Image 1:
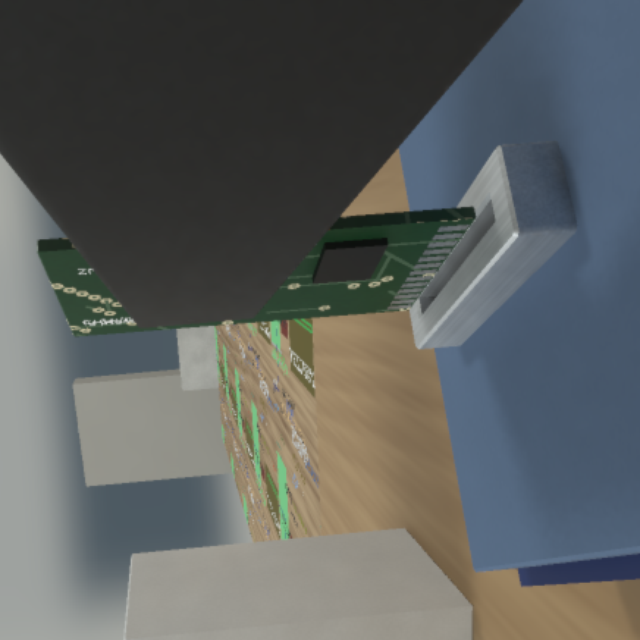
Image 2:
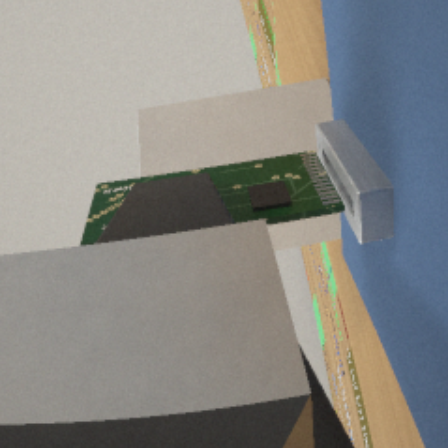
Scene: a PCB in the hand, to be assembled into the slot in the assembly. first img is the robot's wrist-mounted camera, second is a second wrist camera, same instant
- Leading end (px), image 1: [438, 265]
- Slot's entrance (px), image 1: [449, 264]
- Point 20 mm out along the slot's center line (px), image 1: [305, 276]
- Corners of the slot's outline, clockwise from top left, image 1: [488, 197], [493, 219], [419, 315], [416, 297]
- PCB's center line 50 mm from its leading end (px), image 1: [75, 293]
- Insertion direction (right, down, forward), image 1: [1.00, -0.09, 0.02]
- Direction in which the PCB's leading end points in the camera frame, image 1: [1.00, -0.08, 0.02]
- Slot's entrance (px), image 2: [335, 177]
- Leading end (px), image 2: [328, 178]
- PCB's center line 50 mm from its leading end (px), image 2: [100, 212]
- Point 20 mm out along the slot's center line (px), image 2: [244, 193]
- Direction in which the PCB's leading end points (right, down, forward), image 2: [0.99, -0.15, -0.06]
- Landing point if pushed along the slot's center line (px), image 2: [335, 176]
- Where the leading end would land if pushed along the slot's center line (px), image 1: [448, 264]

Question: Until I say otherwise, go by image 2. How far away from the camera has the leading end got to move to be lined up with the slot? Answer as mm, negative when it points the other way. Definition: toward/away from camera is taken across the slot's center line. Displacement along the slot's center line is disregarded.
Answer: 0

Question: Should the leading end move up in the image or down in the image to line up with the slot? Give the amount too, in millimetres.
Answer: 0 mm

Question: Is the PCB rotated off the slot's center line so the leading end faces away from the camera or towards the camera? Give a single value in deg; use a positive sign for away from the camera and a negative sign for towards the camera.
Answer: 0
